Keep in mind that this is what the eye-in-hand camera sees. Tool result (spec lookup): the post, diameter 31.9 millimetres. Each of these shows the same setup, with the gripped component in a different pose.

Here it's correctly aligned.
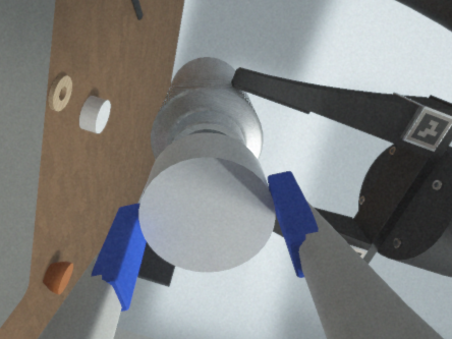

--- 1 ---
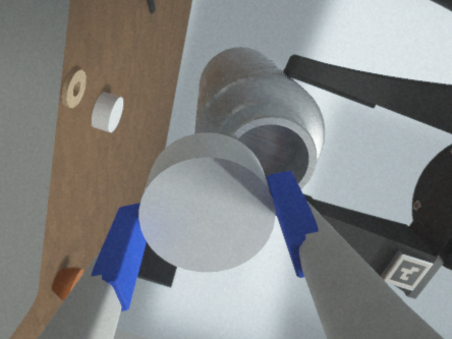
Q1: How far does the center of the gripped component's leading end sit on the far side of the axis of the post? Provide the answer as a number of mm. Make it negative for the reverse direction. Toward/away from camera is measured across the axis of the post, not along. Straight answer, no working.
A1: +4.5
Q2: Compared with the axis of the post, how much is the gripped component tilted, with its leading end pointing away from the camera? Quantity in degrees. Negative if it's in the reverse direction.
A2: 0
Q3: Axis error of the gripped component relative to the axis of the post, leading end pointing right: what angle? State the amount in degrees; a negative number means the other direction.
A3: 0
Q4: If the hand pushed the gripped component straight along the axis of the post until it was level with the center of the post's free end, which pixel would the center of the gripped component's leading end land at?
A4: [206, 185]
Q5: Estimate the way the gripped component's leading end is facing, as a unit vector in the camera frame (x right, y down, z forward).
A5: [0.00, -0.36, 0.93]

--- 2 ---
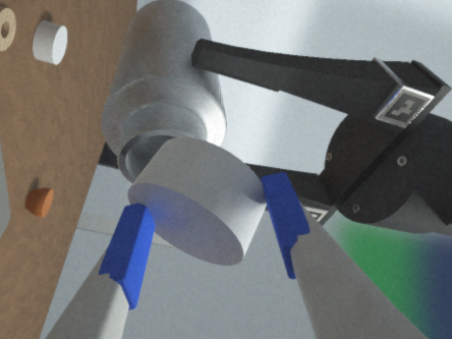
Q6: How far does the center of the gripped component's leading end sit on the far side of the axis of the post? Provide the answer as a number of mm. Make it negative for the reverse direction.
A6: -3.5
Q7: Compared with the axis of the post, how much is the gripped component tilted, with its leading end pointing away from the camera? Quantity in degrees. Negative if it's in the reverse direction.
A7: -11
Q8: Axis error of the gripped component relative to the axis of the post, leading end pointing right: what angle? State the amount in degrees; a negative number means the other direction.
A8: +30
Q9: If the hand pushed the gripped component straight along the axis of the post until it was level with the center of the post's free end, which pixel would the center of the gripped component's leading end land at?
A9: [208, 155]
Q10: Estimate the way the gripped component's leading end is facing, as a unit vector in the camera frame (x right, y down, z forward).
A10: [0.45, -0.67, 0.59]
